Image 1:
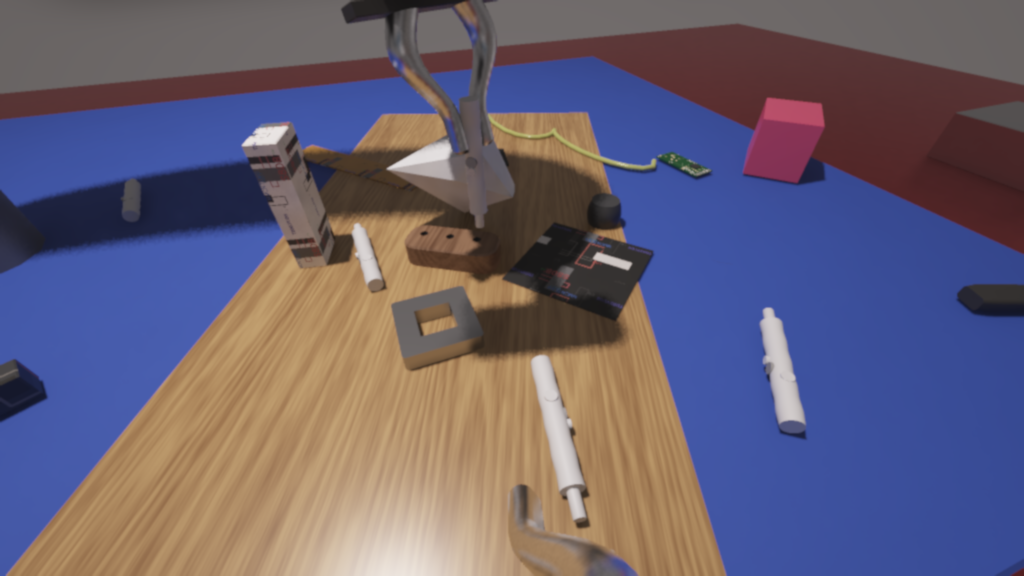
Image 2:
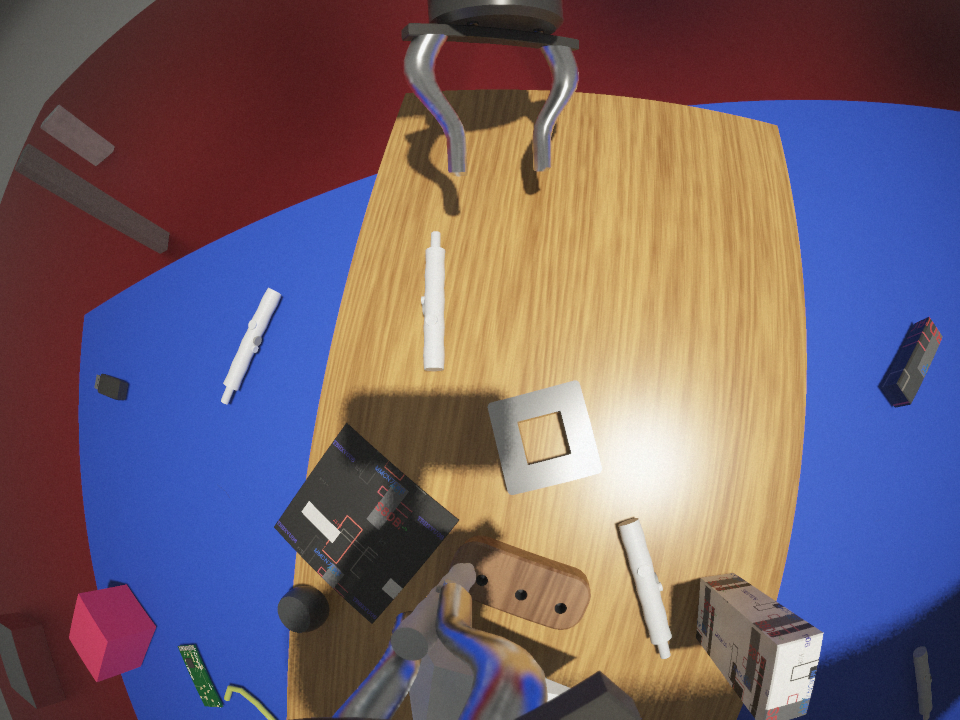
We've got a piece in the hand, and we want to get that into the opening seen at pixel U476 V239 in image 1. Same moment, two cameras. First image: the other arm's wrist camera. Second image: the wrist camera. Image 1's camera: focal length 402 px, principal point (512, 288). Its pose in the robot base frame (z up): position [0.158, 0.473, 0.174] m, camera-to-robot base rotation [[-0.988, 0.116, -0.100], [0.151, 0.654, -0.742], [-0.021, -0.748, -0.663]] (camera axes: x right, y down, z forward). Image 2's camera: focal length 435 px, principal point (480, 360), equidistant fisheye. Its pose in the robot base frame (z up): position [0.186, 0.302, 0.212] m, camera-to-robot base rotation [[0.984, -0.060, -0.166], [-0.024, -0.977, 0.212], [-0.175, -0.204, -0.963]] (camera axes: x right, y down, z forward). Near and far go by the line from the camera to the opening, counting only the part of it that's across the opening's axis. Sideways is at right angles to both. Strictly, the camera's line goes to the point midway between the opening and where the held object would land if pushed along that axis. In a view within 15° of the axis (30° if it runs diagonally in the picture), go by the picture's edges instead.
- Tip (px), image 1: (480, 225)
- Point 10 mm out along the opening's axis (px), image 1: (475, 227)
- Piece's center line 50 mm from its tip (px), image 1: (473, 149)
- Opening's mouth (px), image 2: (481, 580)
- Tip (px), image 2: (468, 568)
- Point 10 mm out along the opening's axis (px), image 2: (477, 586)
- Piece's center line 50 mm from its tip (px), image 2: (436, 610)
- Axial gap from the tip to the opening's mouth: 1.73 cm
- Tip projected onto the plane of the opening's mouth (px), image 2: (475, 559)
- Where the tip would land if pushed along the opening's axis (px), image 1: (481, 247)
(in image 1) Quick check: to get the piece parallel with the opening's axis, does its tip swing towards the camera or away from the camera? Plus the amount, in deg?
Away, 1°
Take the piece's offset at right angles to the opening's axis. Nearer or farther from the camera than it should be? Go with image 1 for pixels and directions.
nearer
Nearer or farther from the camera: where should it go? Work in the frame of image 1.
farther
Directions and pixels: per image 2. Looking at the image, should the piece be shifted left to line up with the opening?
No
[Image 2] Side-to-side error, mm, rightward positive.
-8.0 mm
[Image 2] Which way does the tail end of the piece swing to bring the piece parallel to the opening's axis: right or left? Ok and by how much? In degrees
Left, 1°
